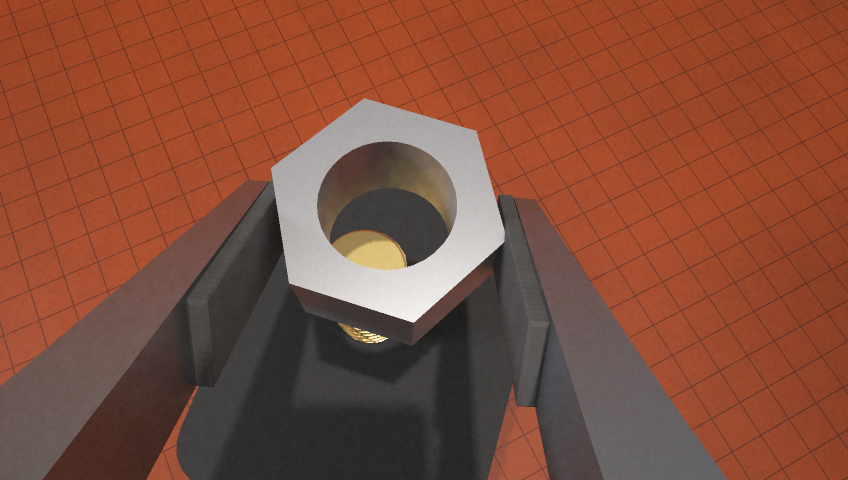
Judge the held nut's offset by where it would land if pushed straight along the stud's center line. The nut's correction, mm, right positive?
-5.6 mm
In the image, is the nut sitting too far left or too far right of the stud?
Right
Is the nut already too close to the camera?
Yes
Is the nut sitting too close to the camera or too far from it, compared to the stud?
Too close
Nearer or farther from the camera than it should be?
nearer
